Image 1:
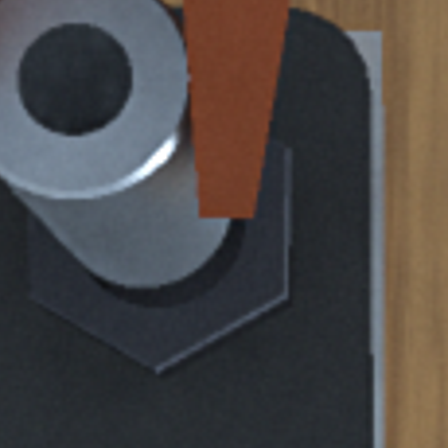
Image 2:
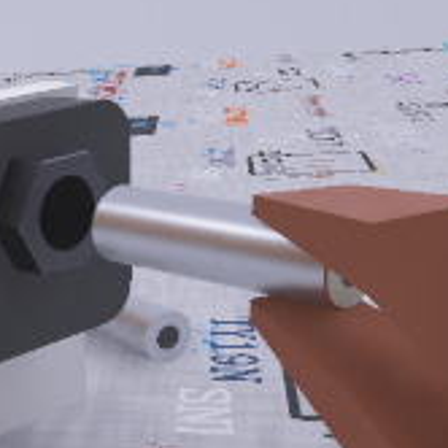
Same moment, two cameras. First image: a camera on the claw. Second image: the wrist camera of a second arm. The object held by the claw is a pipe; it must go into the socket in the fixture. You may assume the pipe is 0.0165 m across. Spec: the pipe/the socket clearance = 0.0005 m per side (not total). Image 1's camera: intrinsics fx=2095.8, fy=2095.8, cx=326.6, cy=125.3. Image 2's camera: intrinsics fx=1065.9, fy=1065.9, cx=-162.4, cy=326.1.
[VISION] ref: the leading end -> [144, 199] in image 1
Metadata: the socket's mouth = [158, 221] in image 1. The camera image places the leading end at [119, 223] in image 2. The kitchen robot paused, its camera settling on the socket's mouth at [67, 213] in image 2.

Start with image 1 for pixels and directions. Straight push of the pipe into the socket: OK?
Yes. It's lined up and straight, so push it straight in.
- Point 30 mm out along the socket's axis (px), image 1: [130, 170]
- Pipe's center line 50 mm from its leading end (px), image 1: [80, 88]
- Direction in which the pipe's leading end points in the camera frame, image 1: [0.00, 0.19, 0.98]
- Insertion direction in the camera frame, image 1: [0.00, 0.19, 0.98]
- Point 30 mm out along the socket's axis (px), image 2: [175, 232]
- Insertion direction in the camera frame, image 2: [-0.56, -0.21, 0.80]
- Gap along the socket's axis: 15.0 mm
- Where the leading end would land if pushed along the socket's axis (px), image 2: [67, 214]
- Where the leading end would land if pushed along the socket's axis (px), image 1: [157, 222]
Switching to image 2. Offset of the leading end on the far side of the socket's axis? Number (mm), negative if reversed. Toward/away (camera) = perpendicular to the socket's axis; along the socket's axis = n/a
0.2
